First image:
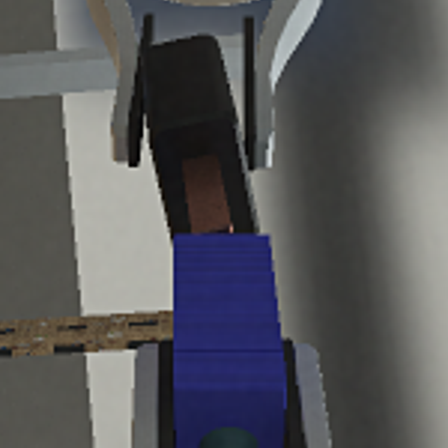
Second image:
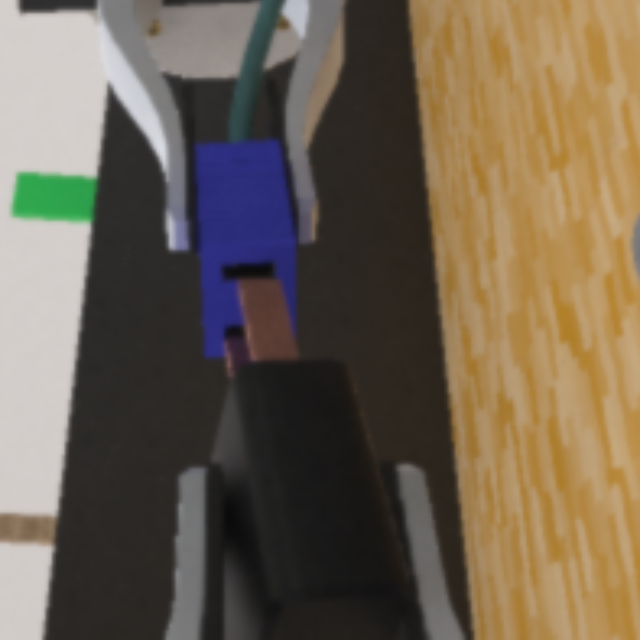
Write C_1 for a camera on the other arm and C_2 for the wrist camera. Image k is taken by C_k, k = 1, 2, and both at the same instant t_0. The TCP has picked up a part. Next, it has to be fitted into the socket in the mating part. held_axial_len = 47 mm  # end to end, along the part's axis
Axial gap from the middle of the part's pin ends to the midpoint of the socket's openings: 3.1 mm
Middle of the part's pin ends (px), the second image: (251, 310)
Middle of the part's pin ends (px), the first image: (219, 265)

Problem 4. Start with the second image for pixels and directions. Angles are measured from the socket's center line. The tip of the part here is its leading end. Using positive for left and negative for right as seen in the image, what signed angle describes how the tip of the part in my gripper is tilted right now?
4.7°

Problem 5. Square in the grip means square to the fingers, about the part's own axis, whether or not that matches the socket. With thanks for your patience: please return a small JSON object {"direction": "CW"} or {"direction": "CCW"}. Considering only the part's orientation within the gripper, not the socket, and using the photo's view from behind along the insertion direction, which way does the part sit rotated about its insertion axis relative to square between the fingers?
{"direction": "CW"}

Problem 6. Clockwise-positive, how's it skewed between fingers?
+10.8°

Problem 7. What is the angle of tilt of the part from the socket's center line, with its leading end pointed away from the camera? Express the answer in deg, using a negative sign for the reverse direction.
-5.3
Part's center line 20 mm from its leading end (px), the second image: (276, 434)
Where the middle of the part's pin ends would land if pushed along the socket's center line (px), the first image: (220, 281)
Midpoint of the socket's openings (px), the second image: (249, 302)
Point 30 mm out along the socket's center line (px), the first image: (213, 156)
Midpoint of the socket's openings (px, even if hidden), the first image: (220, 289)
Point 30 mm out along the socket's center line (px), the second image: (267, 484)
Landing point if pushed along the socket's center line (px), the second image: (249, 294)
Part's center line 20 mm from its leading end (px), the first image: (205, 184)

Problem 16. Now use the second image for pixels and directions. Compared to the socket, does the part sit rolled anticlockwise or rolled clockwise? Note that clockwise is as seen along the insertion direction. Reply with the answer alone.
Clockwise

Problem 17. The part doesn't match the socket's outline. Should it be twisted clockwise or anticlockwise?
anticlockwise
